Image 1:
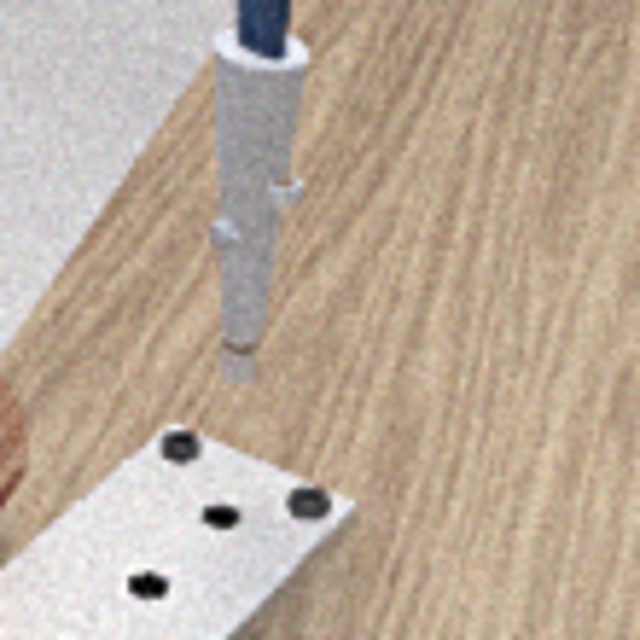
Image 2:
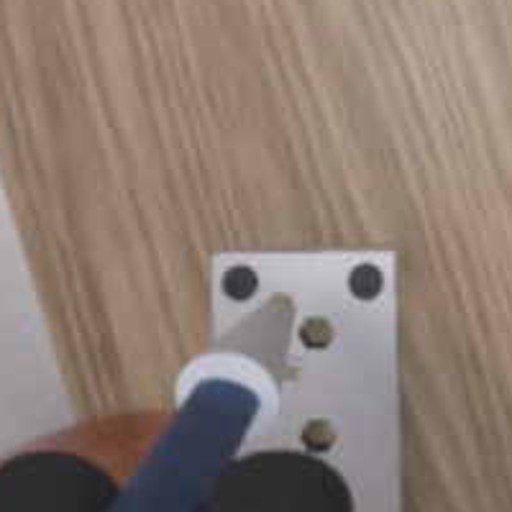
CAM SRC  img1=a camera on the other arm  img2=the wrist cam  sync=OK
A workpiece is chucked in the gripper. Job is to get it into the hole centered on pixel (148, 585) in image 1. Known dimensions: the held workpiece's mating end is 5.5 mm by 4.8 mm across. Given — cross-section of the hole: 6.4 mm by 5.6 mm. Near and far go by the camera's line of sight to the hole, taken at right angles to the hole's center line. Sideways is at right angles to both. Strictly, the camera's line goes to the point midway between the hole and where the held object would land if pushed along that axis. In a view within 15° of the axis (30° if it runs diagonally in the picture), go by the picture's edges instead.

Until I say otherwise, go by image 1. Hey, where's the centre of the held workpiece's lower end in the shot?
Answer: (239, 374)

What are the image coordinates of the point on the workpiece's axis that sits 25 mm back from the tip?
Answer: (249, 219)

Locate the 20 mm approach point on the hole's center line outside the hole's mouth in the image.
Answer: (151, 472)

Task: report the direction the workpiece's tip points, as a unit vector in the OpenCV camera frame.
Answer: [-0.05, 0.74, 0.67]

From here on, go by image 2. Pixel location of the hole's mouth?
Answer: (317, 436)

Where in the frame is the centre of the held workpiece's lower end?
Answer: (280, 306)

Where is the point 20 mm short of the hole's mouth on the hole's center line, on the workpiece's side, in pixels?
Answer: (305, 478)

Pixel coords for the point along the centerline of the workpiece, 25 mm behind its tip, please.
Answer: (257, 346)

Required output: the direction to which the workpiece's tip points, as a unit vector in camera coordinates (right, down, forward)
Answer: [0.04, 0.02, 1.00]

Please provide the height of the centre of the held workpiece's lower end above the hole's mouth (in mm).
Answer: 18.4 mm

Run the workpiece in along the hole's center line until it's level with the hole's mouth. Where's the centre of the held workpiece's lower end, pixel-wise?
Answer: (294, 284)

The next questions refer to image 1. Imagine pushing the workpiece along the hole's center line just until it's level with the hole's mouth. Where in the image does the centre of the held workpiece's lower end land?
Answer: (232, 476)

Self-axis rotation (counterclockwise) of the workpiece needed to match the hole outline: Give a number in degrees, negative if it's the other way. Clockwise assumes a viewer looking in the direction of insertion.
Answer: 15

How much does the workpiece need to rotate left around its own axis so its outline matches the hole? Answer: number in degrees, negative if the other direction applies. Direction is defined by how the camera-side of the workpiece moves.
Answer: -15

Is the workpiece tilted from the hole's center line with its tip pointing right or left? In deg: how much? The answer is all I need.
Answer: 0 degrees

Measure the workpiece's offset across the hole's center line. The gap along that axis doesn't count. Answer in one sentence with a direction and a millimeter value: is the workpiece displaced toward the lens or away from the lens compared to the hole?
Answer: It is displaced 25.1 mm away from the lens.
